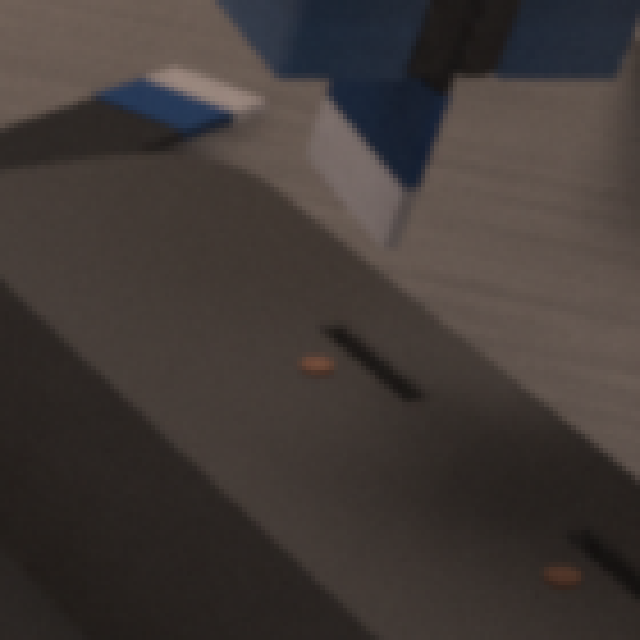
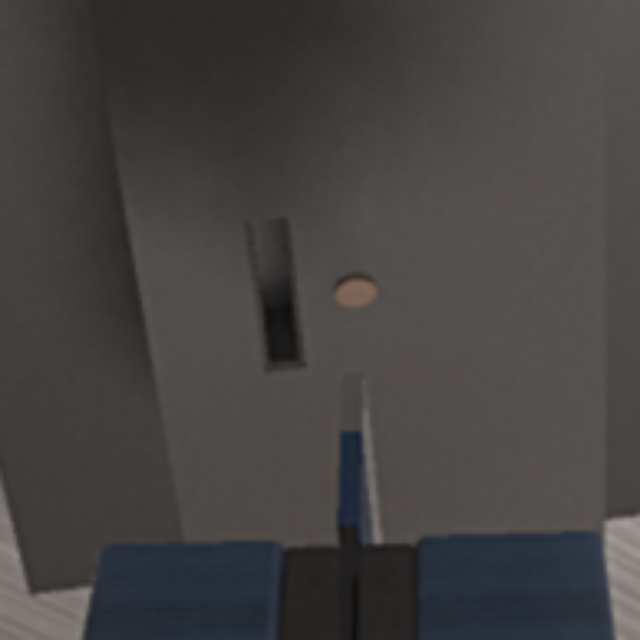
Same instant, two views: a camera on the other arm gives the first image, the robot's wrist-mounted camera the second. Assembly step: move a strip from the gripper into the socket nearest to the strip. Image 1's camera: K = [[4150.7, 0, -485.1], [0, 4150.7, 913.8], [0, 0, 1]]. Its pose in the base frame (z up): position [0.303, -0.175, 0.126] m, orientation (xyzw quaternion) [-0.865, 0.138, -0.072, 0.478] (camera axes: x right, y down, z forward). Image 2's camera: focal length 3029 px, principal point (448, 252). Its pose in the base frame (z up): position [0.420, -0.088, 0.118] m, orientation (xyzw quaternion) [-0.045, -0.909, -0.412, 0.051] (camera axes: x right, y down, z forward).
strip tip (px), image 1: (350, 201)
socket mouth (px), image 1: (375, 360)
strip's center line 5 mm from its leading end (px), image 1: (376, 126)
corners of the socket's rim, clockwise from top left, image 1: (321, 327), (345, 323), (431, 395), (407, 399)
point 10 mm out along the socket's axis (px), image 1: (393, 203)
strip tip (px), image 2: (362, 457)
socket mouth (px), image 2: (276, 297)
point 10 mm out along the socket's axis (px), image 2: (295, 459)
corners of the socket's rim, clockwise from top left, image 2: (250, 225), (283, 221), (300, 364), (269, 368)
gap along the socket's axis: 11 mm
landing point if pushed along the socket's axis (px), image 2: (338, 282)
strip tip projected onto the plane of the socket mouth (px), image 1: (332, 371)

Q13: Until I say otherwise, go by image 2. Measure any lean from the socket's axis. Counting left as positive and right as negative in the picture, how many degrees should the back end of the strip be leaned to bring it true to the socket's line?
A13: -7°

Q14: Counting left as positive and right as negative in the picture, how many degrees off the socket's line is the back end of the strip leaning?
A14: 7°

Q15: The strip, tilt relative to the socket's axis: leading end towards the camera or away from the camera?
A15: away

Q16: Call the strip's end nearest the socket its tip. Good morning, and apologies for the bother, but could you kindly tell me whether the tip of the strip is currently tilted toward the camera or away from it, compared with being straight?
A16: Away

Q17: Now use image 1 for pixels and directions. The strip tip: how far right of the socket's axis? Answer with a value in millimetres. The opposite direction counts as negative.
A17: -2

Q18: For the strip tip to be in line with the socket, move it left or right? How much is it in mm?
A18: right, 2 mm

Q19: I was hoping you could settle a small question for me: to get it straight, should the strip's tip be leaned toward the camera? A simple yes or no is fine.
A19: Yes

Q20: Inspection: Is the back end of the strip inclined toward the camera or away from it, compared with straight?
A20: The back end is inclined 6° toward the camera.

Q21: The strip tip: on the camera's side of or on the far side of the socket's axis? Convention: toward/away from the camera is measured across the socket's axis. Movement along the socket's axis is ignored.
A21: camera's side

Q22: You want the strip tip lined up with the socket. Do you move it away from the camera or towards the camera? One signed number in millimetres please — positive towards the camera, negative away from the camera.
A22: -2
